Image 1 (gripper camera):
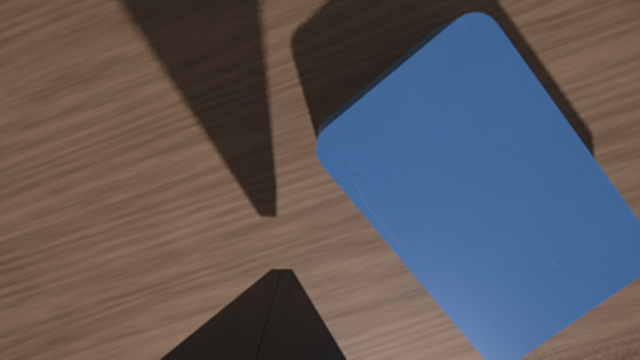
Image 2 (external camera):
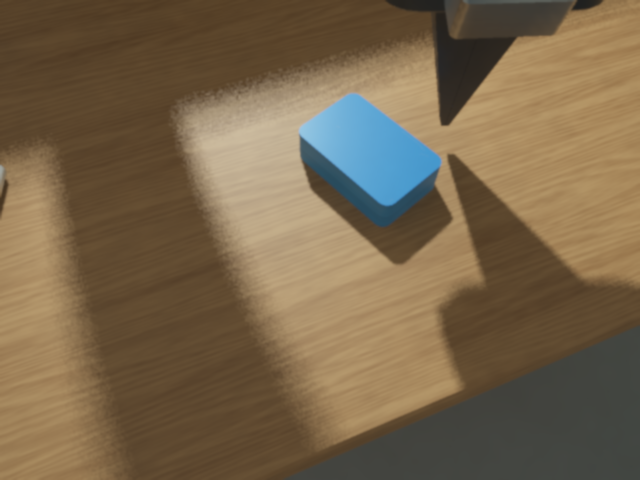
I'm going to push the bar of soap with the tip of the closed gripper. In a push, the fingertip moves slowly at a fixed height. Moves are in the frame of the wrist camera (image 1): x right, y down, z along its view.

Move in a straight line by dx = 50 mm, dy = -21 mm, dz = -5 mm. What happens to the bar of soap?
It slides along with almost no turn.

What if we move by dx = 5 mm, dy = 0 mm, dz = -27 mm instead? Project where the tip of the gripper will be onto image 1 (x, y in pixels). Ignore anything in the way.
(295, 305)
